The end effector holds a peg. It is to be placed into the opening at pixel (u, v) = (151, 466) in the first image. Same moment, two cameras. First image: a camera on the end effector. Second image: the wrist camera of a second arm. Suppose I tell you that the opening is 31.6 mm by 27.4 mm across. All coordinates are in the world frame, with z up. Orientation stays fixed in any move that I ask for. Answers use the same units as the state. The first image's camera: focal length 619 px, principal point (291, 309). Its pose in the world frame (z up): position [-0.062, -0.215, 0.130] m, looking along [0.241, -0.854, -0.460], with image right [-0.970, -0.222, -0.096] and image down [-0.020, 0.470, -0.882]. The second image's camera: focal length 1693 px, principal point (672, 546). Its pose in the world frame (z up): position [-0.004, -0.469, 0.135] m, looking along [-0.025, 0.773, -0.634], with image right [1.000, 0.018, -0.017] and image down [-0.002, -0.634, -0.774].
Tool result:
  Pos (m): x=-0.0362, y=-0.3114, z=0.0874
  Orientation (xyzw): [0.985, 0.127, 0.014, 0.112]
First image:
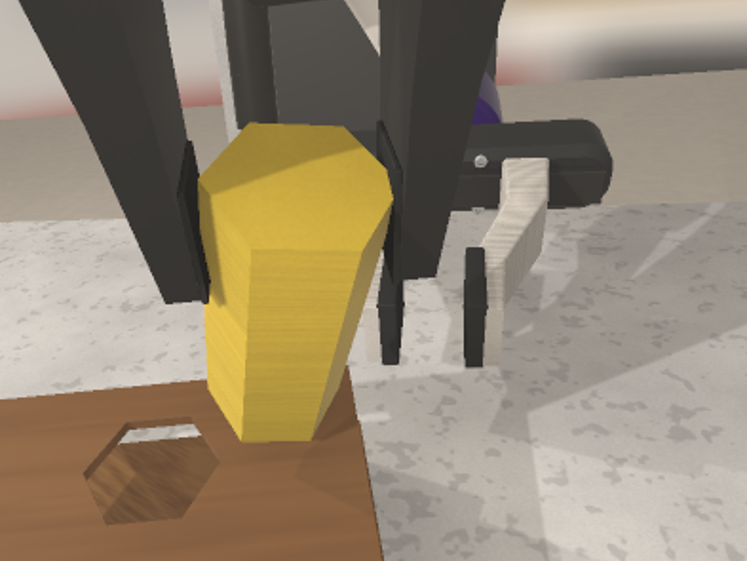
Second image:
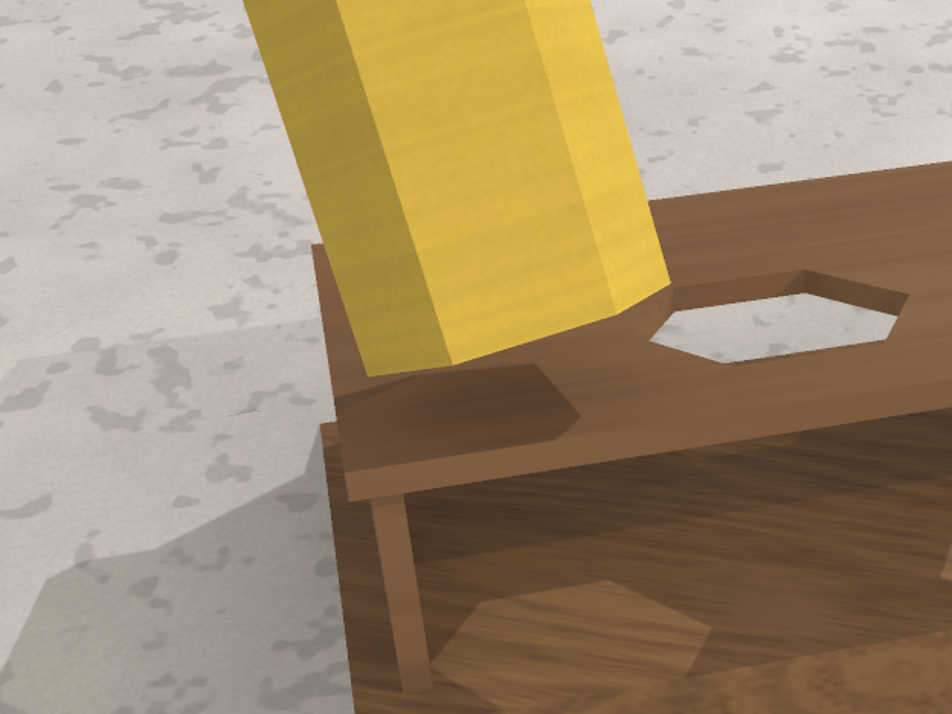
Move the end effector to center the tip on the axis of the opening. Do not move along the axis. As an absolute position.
x=-0.0117, y=-0.2912, z=0.0843
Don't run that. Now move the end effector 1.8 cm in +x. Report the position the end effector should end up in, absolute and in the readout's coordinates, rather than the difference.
x=-0.0182, y=-0.3114, z=0.0874
